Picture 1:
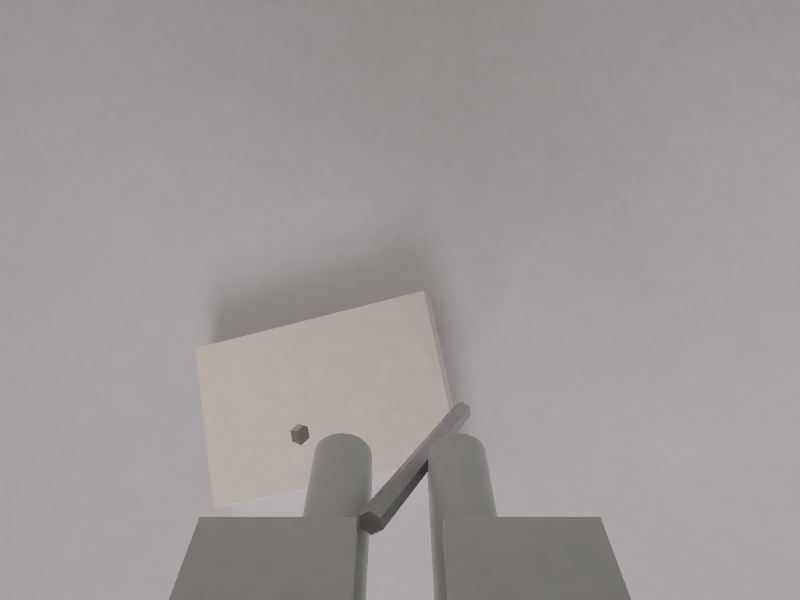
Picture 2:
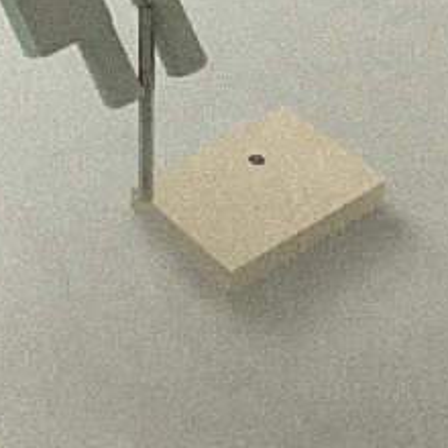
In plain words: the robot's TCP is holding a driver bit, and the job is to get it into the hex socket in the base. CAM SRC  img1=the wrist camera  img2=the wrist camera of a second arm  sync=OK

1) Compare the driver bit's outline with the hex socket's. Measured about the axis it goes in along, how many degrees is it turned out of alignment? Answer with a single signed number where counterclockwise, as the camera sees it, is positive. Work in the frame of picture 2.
-13.4 degrees

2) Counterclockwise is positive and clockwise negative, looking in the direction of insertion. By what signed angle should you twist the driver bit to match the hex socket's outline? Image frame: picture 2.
+13.4°

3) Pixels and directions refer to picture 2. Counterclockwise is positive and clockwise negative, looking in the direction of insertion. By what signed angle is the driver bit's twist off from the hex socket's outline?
-13.4°

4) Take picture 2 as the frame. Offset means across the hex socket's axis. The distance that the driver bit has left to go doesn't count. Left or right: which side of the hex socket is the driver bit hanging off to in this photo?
left

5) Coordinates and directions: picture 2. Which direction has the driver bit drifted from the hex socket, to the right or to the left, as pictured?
It has drifted to the left.

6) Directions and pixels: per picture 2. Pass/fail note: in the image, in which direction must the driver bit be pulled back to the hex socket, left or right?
Right

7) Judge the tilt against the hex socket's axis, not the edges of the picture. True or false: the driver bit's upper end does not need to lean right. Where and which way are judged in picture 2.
false

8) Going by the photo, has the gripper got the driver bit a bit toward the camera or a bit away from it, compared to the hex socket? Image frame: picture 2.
A bit toward the camera, 23 mm.

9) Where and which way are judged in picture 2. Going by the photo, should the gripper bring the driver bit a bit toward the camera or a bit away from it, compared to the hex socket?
A bit away from the camera, 23 mm.

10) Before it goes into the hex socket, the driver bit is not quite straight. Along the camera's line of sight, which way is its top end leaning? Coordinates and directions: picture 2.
Away from the camera

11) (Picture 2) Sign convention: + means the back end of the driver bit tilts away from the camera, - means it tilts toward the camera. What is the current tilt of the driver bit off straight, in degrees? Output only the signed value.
+20.2
